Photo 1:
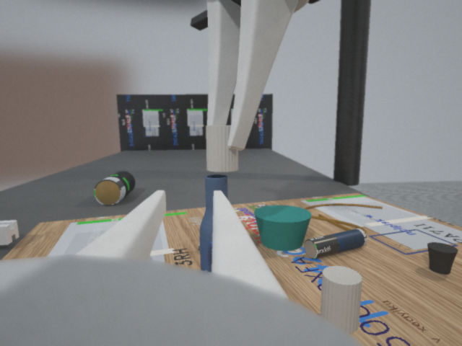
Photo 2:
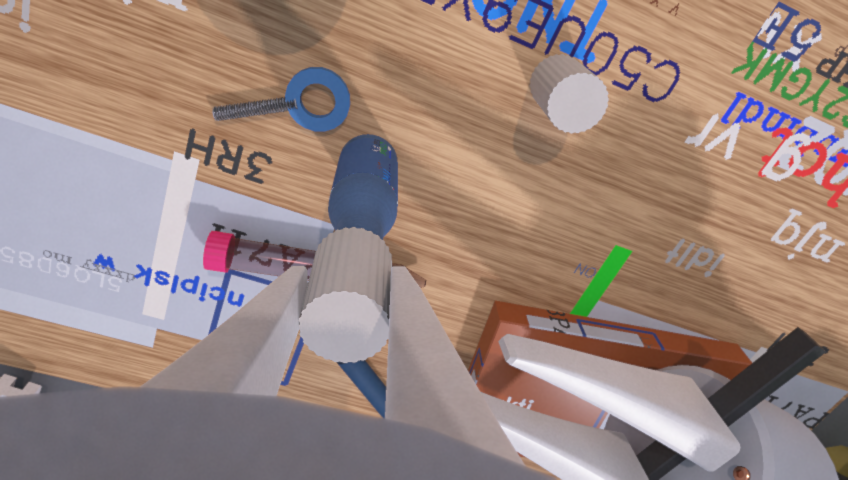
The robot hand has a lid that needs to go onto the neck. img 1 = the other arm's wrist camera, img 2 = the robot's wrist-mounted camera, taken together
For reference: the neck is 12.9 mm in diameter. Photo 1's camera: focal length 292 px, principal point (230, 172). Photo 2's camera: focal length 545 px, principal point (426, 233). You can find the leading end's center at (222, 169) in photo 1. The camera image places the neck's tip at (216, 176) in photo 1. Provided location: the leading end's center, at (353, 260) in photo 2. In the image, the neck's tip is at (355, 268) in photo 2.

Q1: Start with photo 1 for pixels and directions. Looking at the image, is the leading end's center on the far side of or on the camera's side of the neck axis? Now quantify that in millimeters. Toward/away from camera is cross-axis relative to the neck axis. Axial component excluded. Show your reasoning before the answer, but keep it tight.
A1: Photo 1: leading end at (222, 169), neck at (216, 176)
Photo 2: leading end at (353, 260), neck at (355, 268)
Let g be the gap along the axis, d the offset away from photo 1's camera, and s the offset to the right in photo 1
s ≈ 3.7 mm
In photo 1 it looks 4.0 mm out along the axis: 0.98 g + 0.18 d = 4.0
In photo 2 it looks -0.7 mm across the axis (right is positive): -0.89 d + 0.46 s = -0.7
Solving: g = 3.6 mm, d = 2.7 mm
=> 2.7 mm to the far side
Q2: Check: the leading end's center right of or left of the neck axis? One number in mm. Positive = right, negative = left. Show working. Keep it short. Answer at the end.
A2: Leading end at (222, 169), neck at (216, 176)
Gap along the axis ≈ 3.6 mm
Pushed straight on, it lands at (222, 175)
Its miss has a component of 6.4 px right
Scale that way ≈ 1.74 px/mm
Offset = 6.4 / 1.74 = 3.7 mm
=> 3.7
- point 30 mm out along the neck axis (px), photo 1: (215, 123)
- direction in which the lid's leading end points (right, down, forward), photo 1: [0.00, 0.99, 0.17]
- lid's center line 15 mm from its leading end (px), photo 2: (348, 298)
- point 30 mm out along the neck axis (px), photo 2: (345, 351)
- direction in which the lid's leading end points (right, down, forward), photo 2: [-0.05, -0.49, 0.87]
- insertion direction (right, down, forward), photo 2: [-0.04, -0.50, 0.86]
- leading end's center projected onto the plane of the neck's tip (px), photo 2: (354, 252)
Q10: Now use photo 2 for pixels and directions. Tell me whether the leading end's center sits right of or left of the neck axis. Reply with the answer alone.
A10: left
